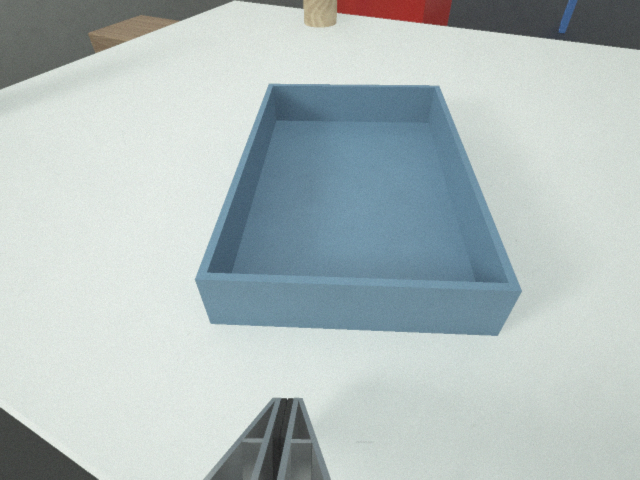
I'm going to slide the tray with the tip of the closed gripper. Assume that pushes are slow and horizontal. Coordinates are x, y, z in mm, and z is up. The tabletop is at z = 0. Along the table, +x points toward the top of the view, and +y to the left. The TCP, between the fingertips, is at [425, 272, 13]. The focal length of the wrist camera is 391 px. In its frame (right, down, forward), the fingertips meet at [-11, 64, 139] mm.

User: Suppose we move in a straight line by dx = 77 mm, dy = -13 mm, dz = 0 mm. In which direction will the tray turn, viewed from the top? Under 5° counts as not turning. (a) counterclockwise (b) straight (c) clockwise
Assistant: b

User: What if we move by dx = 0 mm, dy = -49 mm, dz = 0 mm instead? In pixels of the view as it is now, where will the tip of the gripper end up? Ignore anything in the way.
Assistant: [425, 420]

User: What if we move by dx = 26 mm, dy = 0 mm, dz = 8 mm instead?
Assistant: [291, 343]
